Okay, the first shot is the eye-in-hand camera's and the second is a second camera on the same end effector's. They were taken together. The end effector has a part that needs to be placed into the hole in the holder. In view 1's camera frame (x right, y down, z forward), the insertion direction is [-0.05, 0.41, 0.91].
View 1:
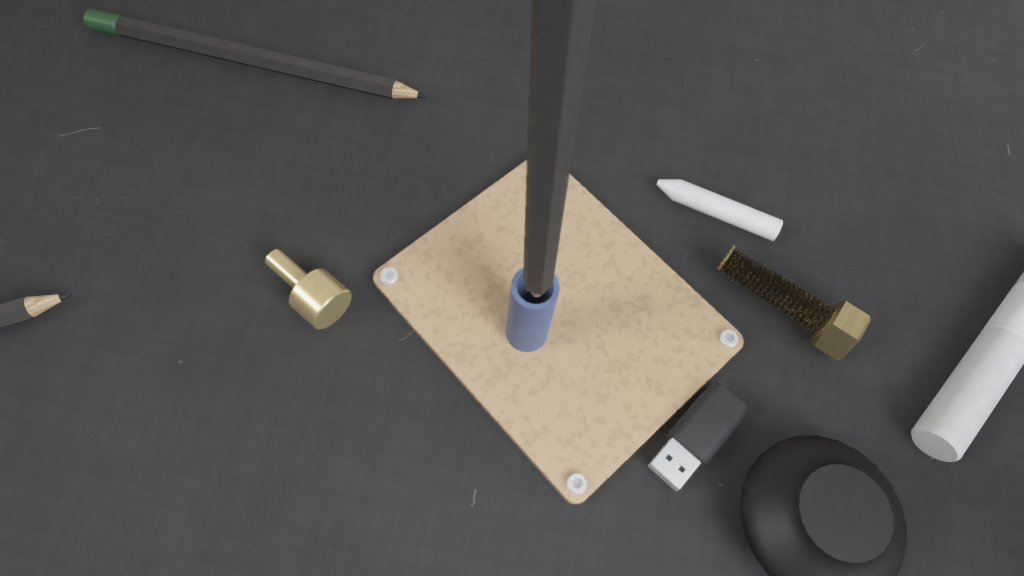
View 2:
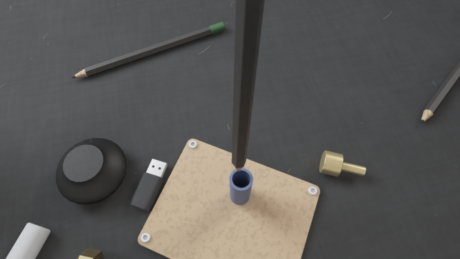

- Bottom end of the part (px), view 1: (536, 296)
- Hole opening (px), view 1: (535, 286)
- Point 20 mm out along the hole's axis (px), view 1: (541, 256)
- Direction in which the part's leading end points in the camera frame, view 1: [0.00, 0.34, 0.94]
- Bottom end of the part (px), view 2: (238, 171)
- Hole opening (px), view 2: (241, 178)
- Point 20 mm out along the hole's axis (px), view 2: (242, 168)
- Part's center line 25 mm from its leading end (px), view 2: (239, 152)
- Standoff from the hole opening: 0.3 cm
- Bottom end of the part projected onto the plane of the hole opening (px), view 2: (238, 172)
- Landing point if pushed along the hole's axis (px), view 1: (535, 300)
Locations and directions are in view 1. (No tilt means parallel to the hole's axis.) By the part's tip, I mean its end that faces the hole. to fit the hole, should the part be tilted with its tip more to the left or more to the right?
left
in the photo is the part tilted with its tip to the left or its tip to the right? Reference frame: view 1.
right
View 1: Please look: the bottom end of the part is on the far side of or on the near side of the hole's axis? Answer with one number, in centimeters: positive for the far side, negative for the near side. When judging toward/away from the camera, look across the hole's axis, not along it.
-0.4
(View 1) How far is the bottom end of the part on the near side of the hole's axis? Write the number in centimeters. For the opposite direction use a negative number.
+0.4
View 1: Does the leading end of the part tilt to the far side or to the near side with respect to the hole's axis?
Far side
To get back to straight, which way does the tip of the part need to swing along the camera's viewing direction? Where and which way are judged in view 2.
Away from the camera
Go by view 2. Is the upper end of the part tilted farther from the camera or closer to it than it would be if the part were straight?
farther
